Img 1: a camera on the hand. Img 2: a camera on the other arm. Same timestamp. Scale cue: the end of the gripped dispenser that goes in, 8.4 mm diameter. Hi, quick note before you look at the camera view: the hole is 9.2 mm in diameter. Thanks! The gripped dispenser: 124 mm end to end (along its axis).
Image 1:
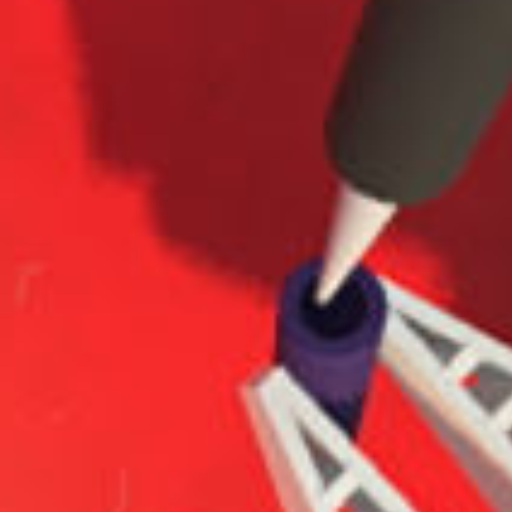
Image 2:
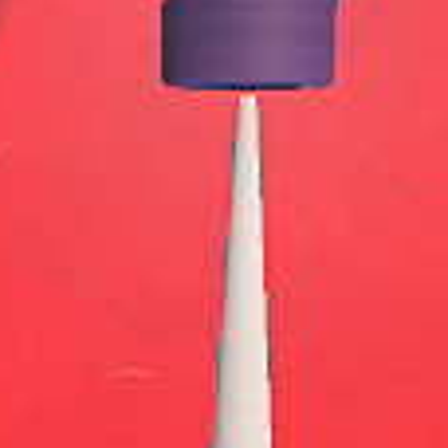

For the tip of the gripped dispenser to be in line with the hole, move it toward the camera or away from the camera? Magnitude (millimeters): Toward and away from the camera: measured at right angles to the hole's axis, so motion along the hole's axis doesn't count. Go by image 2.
1.9 mm toward

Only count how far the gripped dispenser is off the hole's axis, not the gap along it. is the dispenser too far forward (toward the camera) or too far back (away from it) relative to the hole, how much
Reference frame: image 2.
too far back, 1.9 mm

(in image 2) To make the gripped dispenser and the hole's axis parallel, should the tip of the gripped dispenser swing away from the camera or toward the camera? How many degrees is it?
5.9° toward

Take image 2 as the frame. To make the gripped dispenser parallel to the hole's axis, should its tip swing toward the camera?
yes
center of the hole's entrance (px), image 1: [333, 306]
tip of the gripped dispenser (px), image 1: [322, 295]
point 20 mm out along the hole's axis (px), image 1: [343, 248]
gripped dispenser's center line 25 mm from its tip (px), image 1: [350, 234]
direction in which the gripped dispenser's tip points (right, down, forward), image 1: [-0.11, 0.15, 0.98]
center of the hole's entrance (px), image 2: [247, 87]
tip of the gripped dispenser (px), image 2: [246, 97]
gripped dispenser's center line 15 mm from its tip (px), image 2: [242, 273]
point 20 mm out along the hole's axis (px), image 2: [241, 324]
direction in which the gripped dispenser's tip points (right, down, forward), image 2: [0.01, -1.00, -0.10]
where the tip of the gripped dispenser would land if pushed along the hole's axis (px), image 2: [246, 88]
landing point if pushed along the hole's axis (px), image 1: [322, 297]
